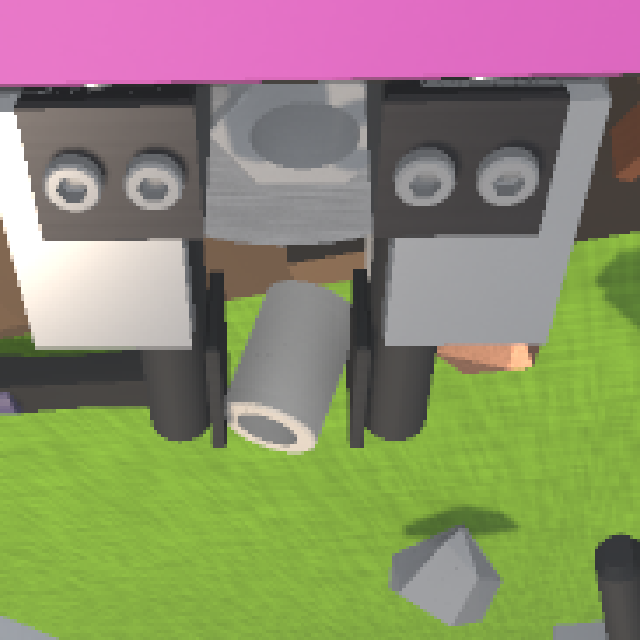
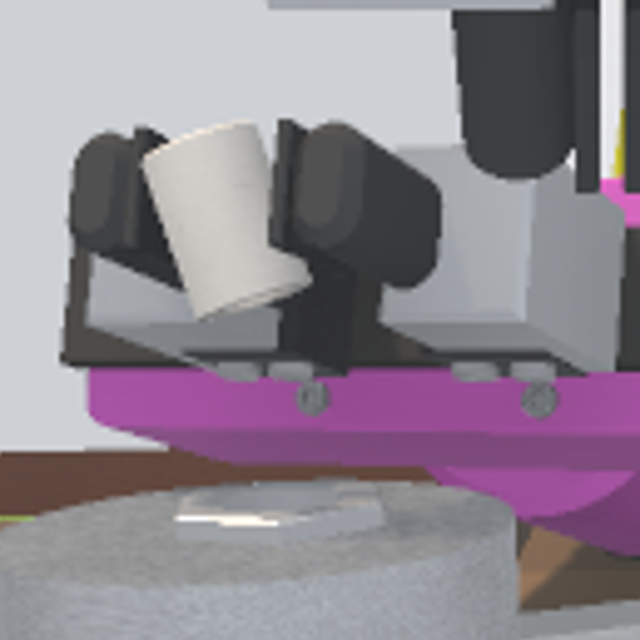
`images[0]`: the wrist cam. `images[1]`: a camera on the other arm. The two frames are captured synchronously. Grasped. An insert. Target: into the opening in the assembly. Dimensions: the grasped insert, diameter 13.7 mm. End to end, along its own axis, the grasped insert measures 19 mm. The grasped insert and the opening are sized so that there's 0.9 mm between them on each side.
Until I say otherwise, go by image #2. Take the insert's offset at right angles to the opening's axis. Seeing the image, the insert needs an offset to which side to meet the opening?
The right
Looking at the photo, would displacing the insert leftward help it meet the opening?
No
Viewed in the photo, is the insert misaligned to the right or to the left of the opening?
Left
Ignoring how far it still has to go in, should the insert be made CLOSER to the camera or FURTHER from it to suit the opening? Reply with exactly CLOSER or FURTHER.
FURTHER
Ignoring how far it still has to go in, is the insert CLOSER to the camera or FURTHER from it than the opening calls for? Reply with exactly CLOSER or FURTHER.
CLOSER
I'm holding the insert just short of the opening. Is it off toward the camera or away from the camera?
It's off toward the camera.
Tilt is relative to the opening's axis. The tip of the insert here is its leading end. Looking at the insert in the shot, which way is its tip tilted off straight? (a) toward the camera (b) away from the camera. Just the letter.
a
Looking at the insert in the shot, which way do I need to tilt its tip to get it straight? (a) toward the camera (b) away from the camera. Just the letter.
b
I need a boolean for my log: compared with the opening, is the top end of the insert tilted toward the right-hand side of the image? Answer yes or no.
no
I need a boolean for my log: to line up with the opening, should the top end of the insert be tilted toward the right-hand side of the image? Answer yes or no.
yes
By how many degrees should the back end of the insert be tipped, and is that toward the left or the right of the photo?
16°, toward the right.
